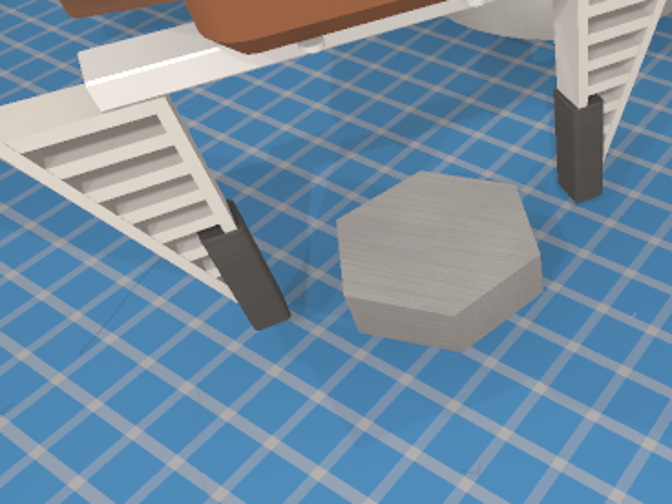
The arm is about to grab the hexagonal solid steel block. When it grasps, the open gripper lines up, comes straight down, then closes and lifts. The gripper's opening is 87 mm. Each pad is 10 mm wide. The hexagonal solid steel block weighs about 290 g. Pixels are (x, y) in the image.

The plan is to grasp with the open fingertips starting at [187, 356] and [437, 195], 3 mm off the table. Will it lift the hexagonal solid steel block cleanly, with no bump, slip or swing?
No
